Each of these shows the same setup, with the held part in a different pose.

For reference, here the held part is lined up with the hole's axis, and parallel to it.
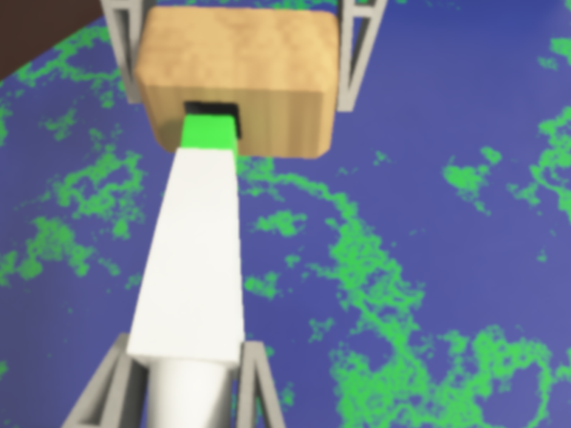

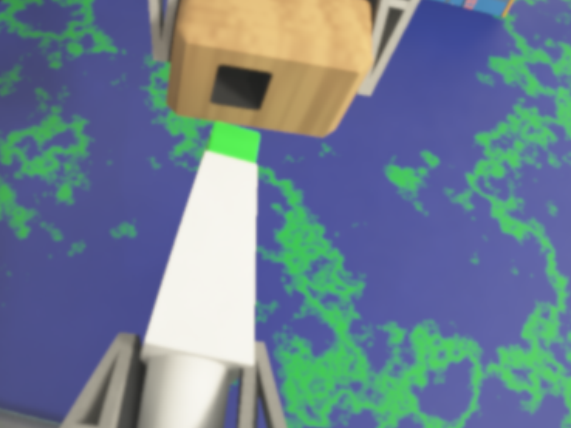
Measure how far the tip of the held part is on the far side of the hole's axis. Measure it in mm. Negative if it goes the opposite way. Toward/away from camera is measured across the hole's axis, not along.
6.0
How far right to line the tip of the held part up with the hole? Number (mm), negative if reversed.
0.7
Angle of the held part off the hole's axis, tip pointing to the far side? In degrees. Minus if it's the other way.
4
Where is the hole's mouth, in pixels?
[240, 88]
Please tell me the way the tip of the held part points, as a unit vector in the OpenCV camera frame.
[0.06, -0.79, 0.61]

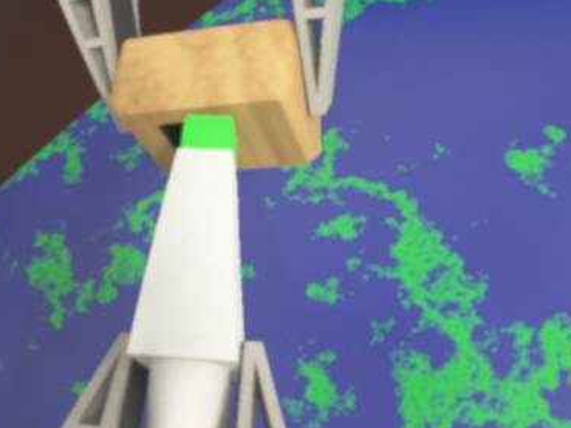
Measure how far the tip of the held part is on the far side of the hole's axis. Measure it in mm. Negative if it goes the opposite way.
-6.4
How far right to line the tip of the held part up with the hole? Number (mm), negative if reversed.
-3.3
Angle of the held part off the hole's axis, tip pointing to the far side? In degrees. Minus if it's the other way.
0
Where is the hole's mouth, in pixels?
[193, 140]
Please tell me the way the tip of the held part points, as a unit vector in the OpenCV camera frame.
[-0.02, -0.84, 0.54]

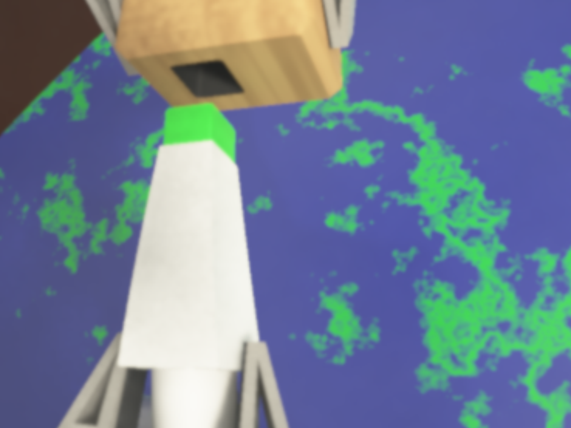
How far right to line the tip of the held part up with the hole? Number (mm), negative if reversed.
0.7
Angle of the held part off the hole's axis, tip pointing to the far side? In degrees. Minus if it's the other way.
0
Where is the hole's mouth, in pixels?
[208, 80]
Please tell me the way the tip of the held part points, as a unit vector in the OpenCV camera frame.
[-0.05, -0.91, 0.42]

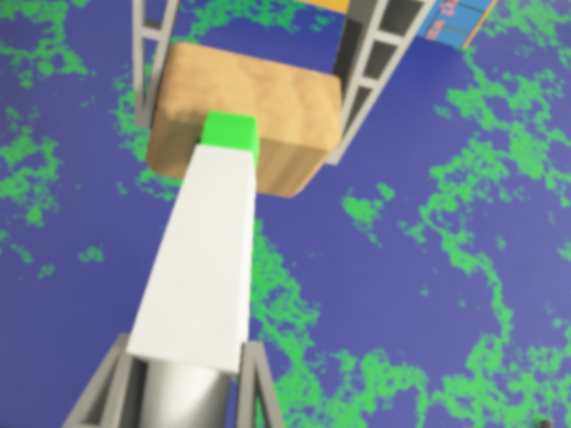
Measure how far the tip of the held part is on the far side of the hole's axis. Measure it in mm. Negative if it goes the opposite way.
-14.1
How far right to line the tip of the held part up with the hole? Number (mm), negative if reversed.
-2.9
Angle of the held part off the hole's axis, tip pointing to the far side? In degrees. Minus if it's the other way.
-4
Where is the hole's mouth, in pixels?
[216, 156]
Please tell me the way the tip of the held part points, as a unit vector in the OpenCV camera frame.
[0.09, -0.86, 0.50]
